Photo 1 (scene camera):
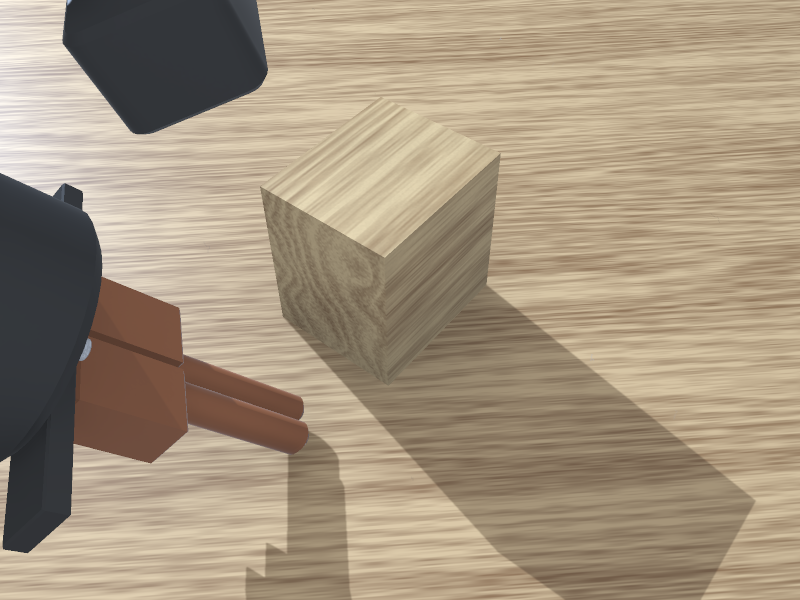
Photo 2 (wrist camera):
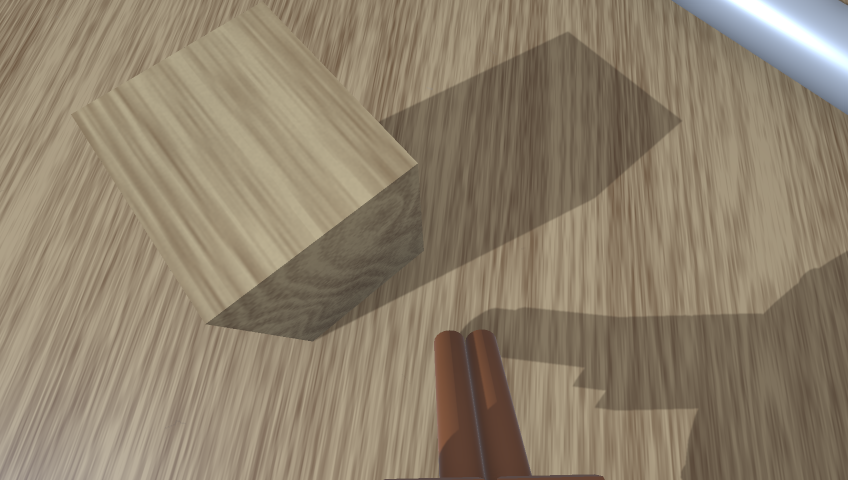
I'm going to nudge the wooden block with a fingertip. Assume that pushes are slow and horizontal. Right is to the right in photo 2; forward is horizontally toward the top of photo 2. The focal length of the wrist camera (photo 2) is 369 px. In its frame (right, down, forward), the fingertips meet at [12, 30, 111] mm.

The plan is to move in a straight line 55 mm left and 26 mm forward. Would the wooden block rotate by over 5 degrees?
Yes

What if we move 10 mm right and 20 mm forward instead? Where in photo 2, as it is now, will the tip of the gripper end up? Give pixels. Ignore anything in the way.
[494, 272]

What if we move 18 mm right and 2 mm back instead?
[524, 345]

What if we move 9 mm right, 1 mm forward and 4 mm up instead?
[496, 336]
